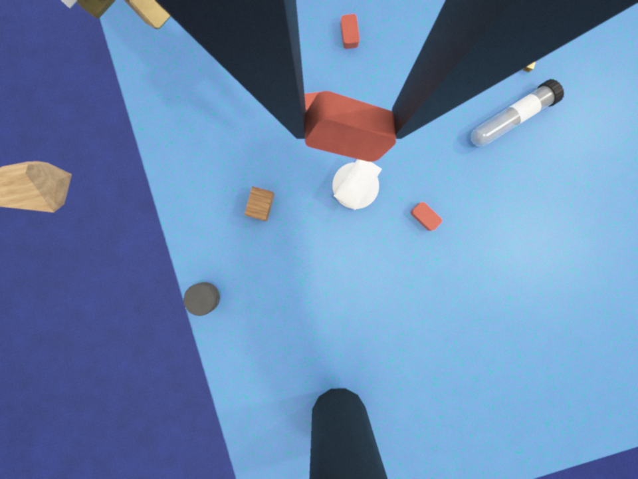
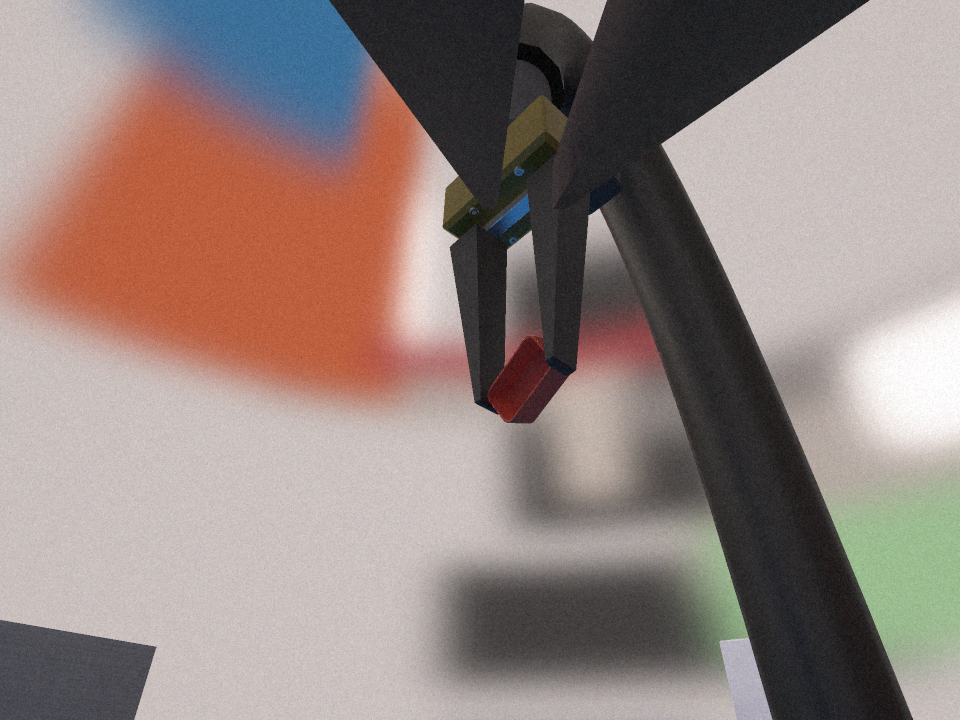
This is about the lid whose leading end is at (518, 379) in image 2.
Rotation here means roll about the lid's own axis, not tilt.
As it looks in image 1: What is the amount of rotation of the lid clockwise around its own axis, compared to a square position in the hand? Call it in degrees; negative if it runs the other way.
24
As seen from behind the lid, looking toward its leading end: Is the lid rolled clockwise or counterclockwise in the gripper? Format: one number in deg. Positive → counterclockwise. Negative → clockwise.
-24
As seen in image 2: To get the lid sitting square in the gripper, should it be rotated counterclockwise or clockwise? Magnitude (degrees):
Clockwise, 24°
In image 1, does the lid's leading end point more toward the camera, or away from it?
Away
